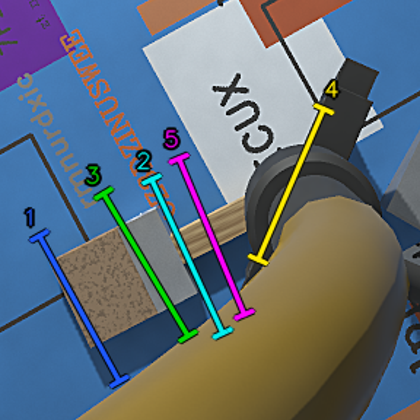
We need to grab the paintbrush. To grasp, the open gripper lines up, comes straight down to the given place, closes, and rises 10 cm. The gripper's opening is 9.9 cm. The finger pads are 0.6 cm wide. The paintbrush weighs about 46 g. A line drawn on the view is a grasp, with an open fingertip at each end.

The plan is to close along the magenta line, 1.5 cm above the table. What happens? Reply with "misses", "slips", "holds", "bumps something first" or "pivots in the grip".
misses
